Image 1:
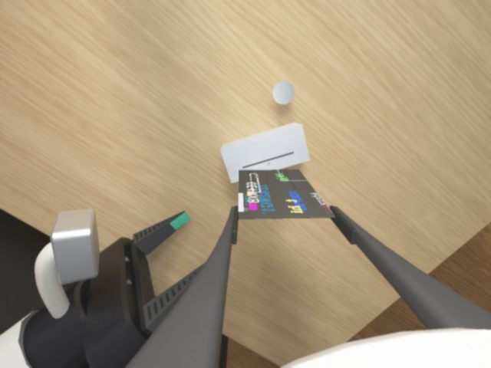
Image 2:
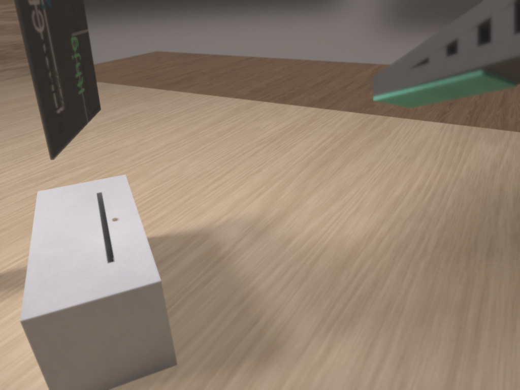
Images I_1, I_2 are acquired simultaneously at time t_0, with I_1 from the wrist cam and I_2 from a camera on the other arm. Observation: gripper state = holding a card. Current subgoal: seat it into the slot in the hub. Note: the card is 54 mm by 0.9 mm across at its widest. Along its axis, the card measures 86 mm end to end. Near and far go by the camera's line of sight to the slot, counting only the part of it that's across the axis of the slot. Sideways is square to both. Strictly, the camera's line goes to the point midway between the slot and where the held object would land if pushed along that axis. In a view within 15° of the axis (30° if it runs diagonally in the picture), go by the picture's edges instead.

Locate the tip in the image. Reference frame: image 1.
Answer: (268, 170)
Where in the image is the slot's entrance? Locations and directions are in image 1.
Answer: (267, 160)
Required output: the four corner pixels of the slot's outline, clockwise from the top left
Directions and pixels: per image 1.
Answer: (242, 166), (293, 151), (293, 153), (243, 168)
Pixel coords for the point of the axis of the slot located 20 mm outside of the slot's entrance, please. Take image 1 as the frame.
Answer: (269, 164)
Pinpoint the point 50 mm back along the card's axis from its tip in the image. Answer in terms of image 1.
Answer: (277, 192)
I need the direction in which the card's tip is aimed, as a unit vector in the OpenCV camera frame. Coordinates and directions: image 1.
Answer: [-0.03, -0.36, 0.93]
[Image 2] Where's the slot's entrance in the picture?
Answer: (104, 222)
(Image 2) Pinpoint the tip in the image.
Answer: (80, 130)
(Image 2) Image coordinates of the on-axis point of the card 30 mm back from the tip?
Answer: (62, 33)
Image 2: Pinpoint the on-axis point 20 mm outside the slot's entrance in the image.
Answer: (92, 174)
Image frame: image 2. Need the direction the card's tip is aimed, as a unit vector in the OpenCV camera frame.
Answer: [-0.01, 0.90, 0.44]
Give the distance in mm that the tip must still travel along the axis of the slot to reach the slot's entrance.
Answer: 37.1 mm
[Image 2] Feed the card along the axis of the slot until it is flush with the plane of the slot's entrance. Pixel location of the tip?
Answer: (104, 225)
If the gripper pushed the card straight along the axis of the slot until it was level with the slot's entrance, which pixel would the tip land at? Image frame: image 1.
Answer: (265, 160)
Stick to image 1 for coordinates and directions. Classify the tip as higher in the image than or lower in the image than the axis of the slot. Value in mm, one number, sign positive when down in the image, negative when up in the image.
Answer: 0.8
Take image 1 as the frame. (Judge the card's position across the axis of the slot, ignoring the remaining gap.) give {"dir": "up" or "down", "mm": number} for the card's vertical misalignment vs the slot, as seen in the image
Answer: {"dir": "down", "mm": 0.8}
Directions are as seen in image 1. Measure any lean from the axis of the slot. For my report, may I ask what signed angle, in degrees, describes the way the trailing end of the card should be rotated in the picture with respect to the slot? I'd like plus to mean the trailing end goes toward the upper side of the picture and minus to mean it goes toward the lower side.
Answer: +3.2°
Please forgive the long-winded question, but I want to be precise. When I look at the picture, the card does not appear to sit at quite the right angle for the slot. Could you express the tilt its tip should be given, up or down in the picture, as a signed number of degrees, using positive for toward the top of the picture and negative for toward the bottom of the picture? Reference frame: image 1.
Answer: -3.2°
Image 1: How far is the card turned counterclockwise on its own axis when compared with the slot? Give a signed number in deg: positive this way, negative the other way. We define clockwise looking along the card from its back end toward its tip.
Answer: -16.9
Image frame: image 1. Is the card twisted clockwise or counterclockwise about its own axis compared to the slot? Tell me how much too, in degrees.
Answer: Clockwise, 16.9°
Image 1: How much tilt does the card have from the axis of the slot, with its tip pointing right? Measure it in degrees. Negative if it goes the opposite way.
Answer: -1.1
